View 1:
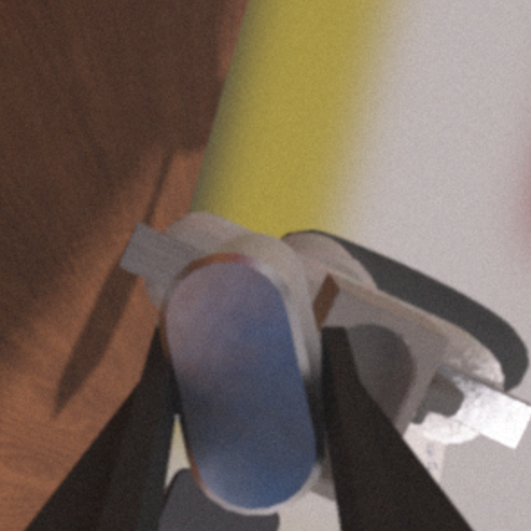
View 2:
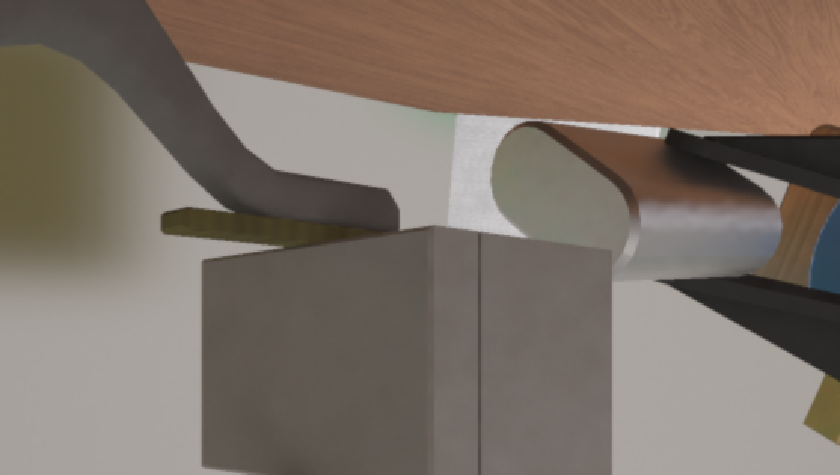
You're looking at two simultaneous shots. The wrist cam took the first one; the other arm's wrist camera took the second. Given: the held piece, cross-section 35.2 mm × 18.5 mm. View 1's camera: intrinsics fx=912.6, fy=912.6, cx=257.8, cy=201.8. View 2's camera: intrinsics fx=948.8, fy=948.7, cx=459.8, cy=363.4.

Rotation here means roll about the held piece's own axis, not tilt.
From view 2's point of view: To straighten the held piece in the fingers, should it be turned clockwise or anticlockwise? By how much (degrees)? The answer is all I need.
anticlockwise, 13°
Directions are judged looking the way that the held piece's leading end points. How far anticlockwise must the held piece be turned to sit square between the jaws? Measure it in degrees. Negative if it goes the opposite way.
-13
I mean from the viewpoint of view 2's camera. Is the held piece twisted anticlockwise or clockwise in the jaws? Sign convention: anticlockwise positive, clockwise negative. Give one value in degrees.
-13
